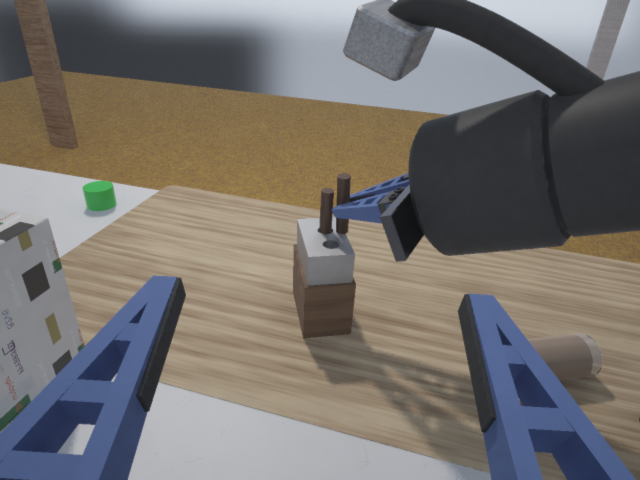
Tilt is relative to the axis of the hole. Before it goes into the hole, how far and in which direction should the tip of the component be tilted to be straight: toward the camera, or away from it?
4° toward the camera
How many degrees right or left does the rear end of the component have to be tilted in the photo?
2° right.
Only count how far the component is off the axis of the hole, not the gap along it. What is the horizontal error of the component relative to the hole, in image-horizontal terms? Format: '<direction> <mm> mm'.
right 6.5 mm
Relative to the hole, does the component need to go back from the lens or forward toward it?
Forward toward the lens, 16.7 mm.
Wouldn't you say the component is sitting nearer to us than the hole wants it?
No
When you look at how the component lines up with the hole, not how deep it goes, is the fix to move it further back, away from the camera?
No
